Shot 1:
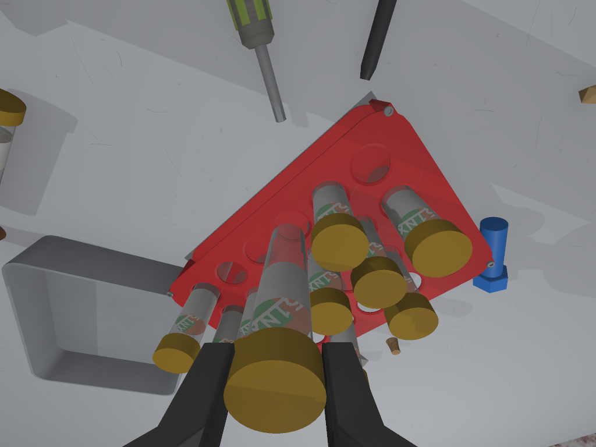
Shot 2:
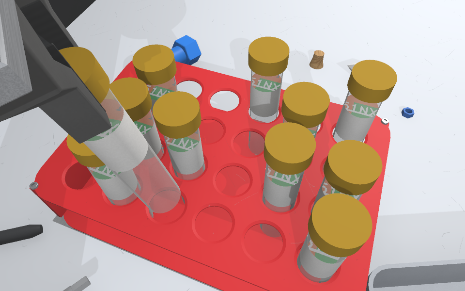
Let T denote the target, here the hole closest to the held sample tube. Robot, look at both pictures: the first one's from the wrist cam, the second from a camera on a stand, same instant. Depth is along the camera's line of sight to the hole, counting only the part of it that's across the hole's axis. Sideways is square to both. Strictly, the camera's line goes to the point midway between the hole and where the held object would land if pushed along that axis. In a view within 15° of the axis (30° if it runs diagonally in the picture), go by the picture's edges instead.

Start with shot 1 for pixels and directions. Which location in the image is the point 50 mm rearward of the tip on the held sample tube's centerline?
(284, 283)

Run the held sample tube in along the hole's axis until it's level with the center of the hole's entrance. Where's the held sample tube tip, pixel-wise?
(289, 226)

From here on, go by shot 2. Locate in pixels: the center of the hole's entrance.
(166, 205)

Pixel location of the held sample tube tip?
(163, 196)

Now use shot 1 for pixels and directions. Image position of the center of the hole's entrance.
(292, 226)

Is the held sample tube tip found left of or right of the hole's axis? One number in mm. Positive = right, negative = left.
-2.1

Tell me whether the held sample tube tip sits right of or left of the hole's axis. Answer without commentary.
Left

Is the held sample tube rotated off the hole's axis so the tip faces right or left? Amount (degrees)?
Left, 1°

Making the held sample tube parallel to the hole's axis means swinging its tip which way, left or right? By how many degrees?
Right, 1°

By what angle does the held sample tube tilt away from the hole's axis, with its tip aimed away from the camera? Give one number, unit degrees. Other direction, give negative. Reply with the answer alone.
10

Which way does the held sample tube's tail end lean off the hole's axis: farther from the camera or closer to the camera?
Closer

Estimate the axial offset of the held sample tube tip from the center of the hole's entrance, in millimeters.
14.5 mm

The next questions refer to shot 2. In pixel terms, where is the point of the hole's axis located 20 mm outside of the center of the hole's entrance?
(160, 189)

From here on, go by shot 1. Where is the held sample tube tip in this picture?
(288, 238)

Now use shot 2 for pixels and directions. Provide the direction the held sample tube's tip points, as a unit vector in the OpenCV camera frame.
[0.18, 0.54, 0.82]

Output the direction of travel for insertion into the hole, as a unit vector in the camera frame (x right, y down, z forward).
[0.02, 0.58, 0.81]

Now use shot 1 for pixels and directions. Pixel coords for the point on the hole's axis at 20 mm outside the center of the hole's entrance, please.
(291, 243)

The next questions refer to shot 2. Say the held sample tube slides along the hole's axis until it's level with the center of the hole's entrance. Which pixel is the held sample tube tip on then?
(168, 207)
